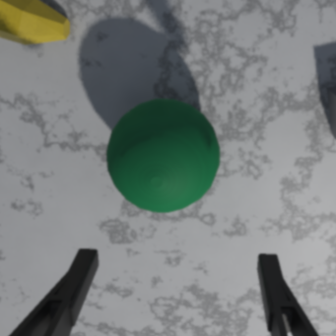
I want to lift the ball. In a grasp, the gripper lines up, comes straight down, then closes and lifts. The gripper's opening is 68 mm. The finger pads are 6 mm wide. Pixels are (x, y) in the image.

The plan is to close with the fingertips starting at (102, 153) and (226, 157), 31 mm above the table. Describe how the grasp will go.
It's held firmly, and lifts cleanly.
